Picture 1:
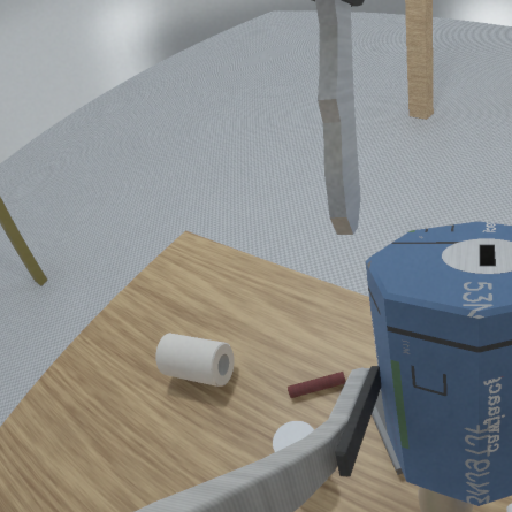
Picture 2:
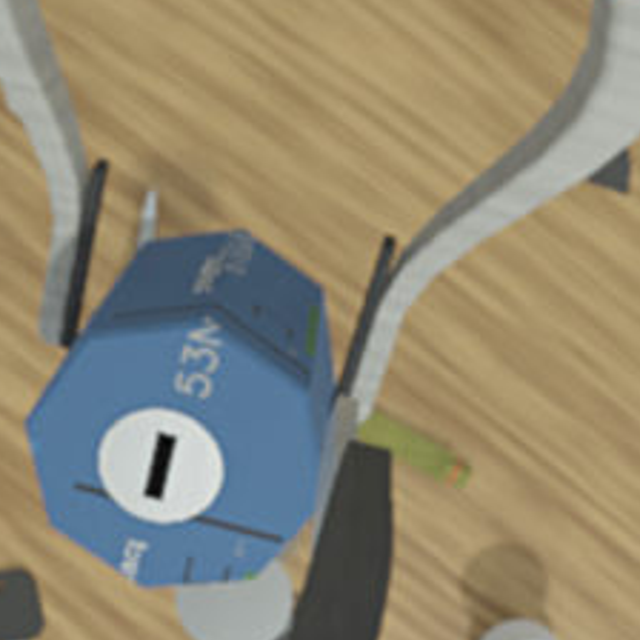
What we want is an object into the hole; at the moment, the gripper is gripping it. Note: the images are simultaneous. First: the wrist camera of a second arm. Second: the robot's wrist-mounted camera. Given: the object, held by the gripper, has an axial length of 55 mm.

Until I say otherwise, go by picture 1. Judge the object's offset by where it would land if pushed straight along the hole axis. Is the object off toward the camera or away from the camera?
toward the camera
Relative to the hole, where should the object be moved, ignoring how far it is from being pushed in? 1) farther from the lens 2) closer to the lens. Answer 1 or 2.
1
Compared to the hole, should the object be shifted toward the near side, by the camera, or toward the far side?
Toward the far side, 14.8 mm.
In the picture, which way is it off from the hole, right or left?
left
